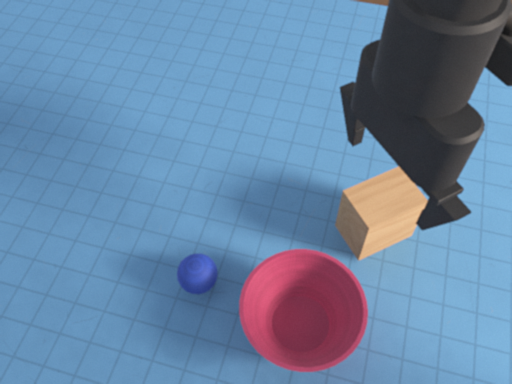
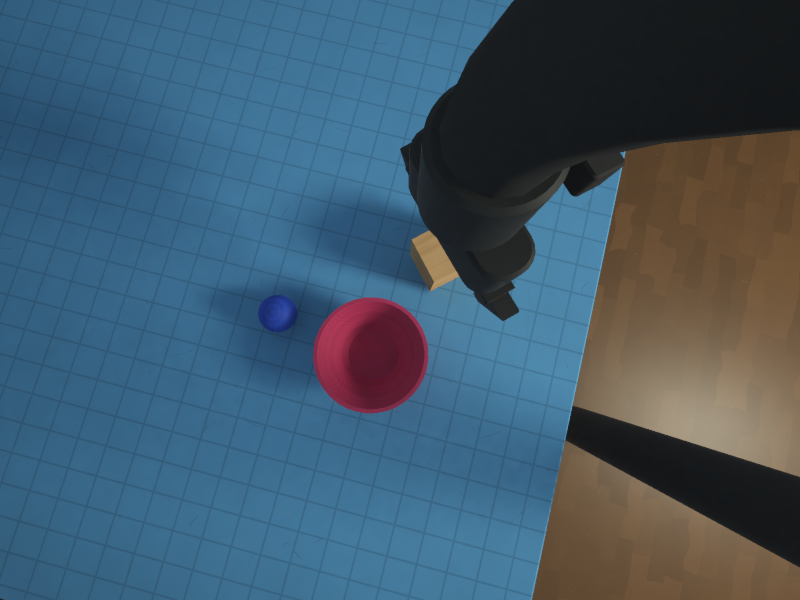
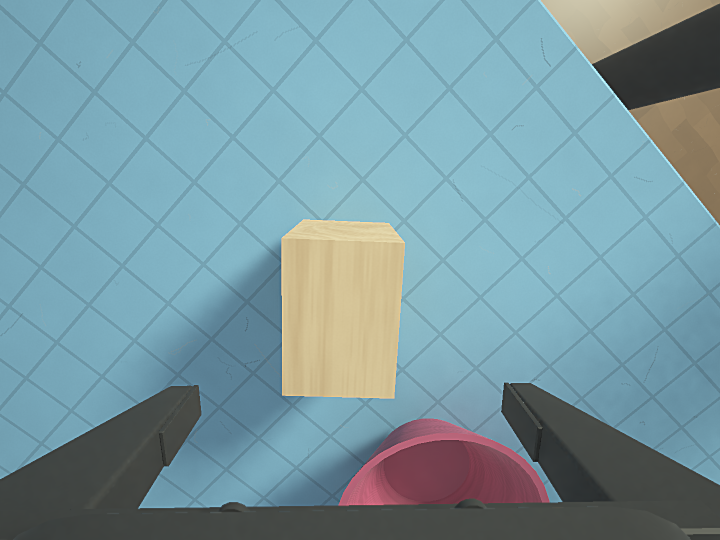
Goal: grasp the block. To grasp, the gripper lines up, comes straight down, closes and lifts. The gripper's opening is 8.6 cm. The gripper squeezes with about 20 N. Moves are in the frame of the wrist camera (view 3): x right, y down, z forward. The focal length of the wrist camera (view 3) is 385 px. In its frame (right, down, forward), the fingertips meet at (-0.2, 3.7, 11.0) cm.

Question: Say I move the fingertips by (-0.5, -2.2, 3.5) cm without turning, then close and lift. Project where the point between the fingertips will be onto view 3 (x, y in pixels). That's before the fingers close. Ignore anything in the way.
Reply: (340, 308)

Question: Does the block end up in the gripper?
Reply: Yes

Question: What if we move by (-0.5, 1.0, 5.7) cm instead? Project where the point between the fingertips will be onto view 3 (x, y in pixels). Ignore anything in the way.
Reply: (344, 378)

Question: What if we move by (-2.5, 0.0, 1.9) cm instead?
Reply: (278, 379)
